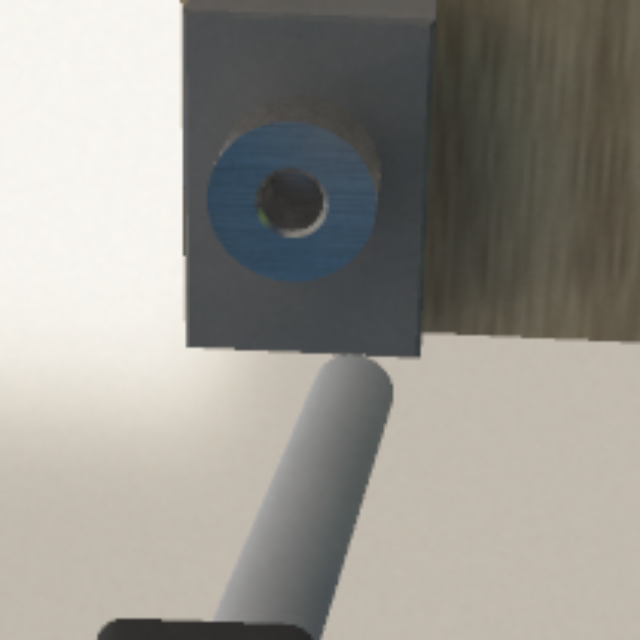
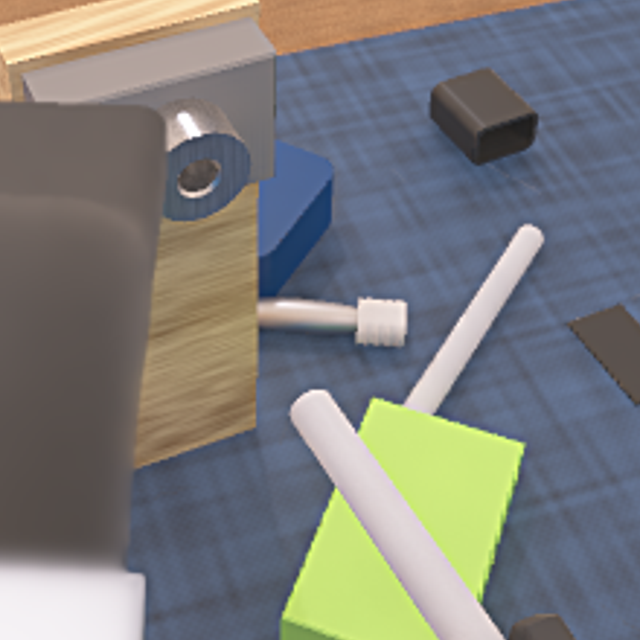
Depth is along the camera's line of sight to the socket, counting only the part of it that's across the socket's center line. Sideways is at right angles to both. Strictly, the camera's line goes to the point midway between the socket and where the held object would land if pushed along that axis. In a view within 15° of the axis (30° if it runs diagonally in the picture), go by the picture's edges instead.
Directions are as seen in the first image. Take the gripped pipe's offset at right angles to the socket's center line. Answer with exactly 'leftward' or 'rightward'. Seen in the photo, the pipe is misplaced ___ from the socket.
rightward
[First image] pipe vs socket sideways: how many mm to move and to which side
11.3 mm, left
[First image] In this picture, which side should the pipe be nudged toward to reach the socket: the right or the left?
It should be nudged toward the left.
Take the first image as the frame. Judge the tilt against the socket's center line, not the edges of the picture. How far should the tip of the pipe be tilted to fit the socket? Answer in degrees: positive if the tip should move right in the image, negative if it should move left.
-6°
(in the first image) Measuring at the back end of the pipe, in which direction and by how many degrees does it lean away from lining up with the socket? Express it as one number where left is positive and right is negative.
+6°
